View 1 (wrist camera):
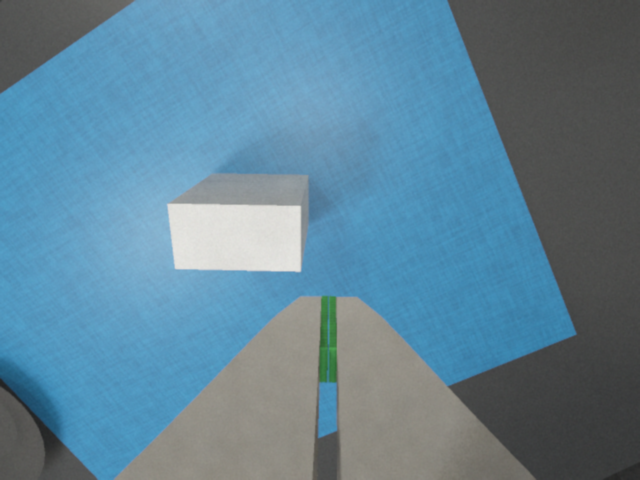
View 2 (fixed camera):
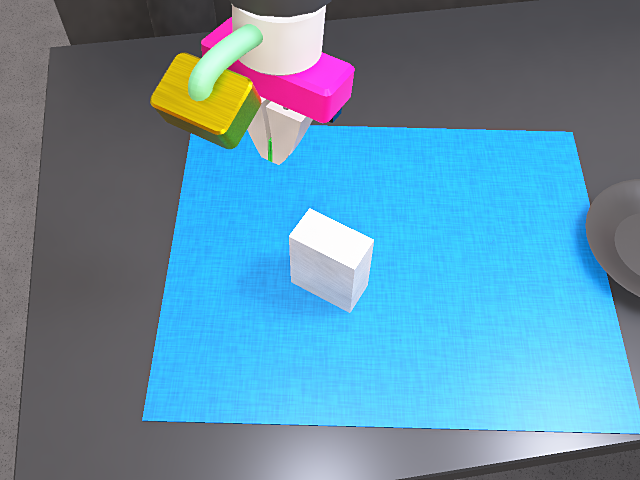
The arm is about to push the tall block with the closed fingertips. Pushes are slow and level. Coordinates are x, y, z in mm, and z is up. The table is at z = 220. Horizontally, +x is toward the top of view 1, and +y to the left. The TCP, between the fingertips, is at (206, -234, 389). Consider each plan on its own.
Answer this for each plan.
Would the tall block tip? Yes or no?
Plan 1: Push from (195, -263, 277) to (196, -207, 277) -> No
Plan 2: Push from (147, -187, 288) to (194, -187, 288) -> Yes
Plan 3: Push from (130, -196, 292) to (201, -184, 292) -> Yes
